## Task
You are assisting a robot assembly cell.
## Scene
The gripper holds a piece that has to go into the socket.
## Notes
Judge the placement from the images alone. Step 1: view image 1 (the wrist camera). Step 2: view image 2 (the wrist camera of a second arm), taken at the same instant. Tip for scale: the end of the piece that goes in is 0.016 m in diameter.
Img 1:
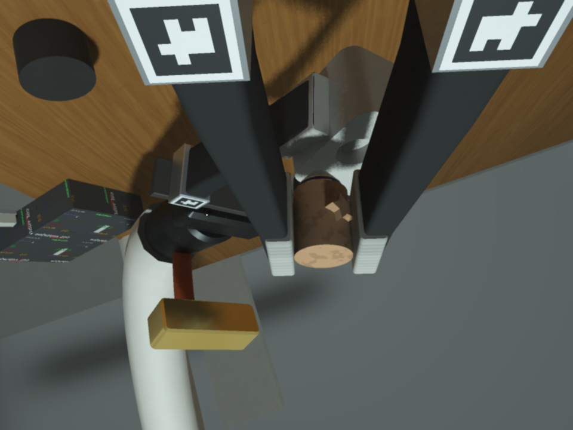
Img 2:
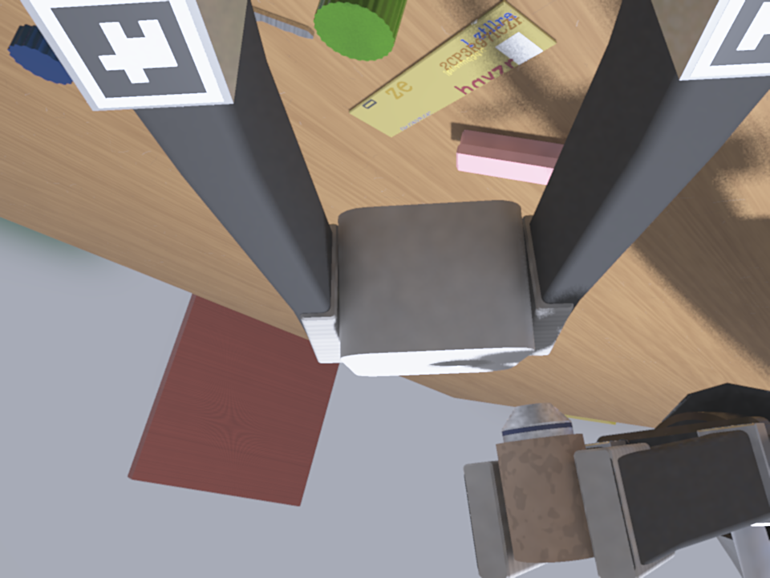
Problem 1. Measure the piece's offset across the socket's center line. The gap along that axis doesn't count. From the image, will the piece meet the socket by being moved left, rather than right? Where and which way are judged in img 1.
No

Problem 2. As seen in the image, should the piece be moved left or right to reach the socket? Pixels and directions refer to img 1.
Right
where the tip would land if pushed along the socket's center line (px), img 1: (314, 152)
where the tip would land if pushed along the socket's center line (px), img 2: (527, 358)
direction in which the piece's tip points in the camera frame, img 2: [-0.11, -0.95, 0.31]
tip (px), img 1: (319, 176)
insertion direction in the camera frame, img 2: [-0.03, -0.97, 0.25]
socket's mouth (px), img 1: (356, 153)

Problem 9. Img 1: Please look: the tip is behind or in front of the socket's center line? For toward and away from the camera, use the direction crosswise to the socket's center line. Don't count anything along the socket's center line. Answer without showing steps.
in front

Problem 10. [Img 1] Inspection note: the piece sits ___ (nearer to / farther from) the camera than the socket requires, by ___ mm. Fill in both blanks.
Nearer to, 6.3 mm
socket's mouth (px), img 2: (461, 364)
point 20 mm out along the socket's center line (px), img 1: (366, 196)
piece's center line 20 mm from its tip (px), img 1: (321, 224)
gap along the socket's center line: 11.0 mm
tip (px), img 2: (532, 405)
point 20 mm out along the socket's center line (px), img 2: (466, 446)
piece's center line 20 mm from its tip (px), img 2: (549, 495)

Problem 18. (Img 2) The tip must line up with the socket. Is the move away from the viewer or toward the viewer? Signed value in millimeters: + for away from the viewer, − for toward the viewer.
4.8

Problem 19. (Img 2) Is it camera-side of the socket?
Yes.
